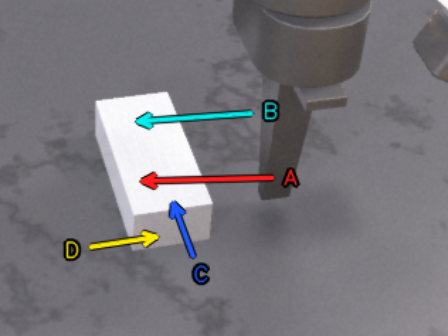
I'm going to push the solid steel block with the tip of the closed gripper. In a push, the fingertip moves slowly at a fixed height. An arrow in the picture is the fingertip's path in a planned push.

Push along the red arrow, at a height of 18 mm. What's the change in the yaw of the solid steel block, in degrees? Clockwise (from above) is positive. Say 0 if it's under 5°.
34

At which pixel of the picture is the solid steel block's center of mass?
(150, 167)

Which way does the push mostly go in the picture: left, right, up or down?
left
